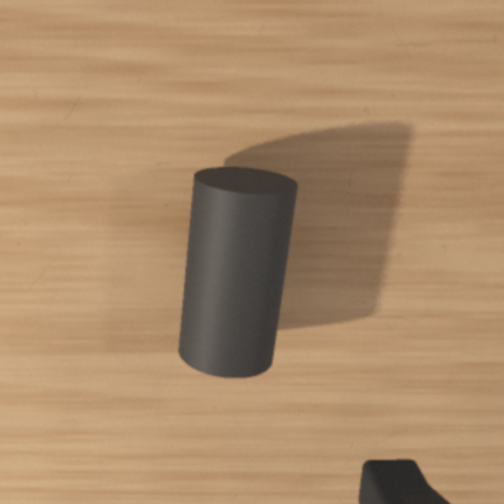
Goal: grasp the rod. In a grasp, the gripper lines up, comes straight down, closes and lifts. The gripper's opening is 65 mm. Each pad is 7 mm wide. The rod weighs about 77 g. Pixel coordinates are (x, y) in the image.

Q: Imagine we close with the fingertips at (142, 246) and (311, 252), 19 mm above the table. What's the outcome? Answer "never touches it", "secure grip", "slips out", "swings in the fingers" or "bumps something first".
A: secure grip
